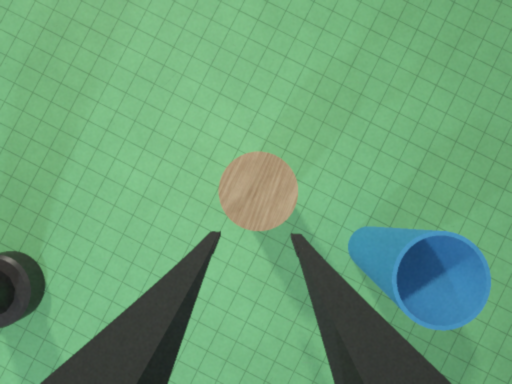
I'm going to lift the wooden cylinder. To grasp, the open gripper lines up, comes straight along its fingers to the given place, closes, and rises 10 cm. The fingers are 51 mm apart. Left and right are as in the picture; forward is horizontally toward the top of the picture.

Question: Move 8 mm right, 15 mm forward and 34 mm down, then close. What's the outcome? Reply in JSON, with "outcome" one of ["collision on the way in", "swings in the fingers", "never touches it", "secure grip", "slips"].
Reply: {"outcome": "collision on the way in"}

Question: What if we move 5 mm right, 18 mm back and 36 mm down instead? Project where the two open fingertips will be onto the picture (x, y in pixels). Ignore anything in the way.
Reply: [233, 246] and [290, 247]

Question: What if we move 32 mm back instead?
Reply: [220, 277] and [290, 279]

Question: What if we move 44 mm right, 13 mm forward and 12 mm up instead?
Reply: [283, 217] and [359, 219]

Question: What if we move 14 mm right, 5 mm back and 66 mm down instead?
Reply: [245, 227] and [293, 228]
